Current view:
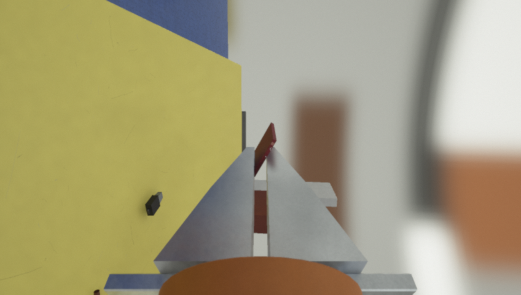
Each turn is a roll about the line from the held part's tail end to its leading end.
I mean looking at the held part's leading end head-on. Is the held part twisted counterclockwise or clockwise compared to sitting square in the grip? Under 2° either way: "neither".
counterclockwise

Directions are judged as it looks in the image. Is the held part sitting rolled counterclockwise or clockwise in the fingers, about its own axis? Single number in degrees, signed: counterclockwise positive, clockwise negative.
-28
